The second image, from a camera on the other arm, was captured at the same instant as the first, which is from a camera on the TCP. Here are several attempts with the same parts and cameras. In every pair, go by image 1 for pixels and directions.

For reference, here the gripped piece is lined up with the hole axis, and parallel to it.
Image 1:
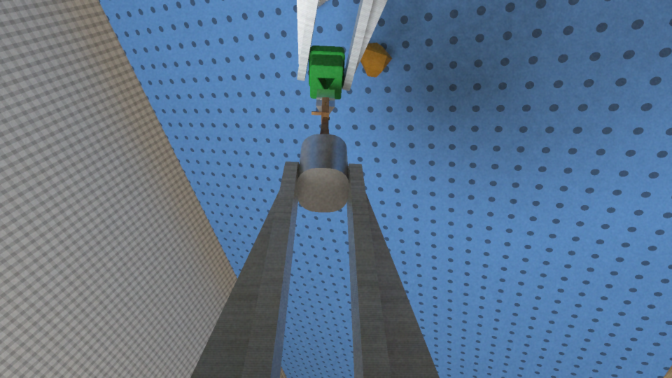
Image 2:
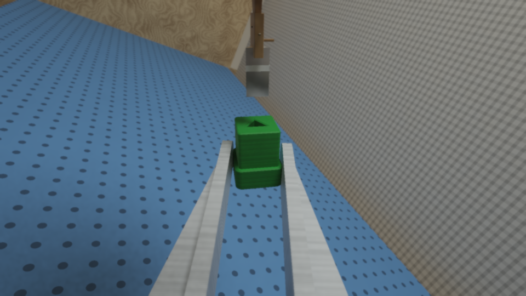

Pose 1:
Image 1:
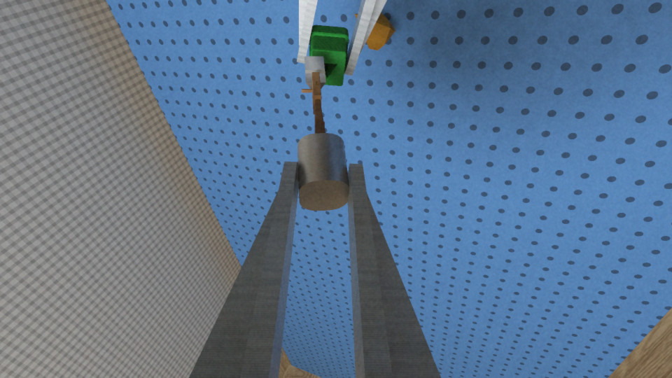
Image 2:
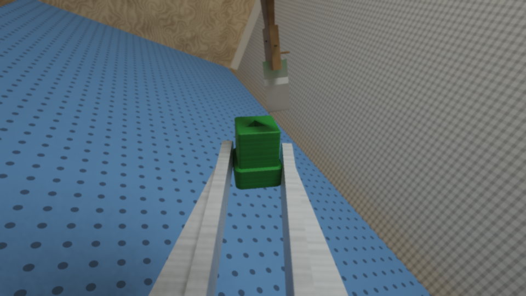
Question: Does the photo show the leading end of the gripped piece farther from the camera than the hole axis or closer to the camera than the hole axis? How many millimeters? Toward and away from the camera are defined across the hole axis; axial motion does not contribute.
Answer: 8 mm closer
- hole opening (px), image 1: (327, 68)
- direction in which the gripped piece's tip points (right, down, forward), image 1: [-0.08, -0.84, 0.53]

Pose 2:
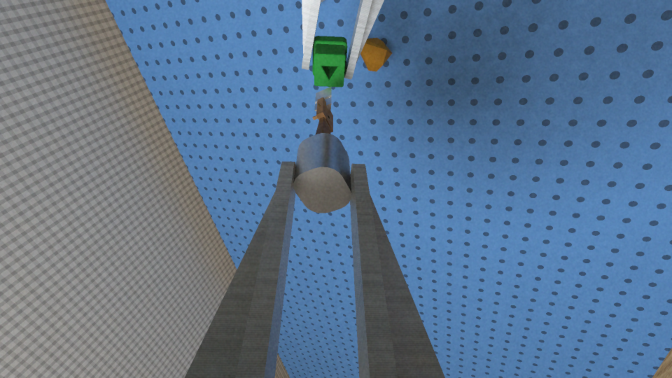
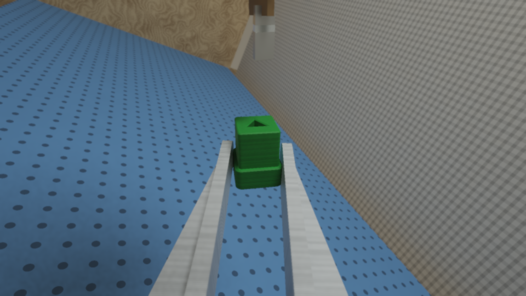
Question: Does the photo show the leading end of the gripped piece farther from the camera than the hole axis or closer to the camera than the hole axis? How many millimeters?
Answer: 1 mm farther
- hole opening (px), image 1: (329, 71)
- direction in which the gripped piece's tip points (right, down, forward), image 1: [-0.01, -0.66, 0.75]
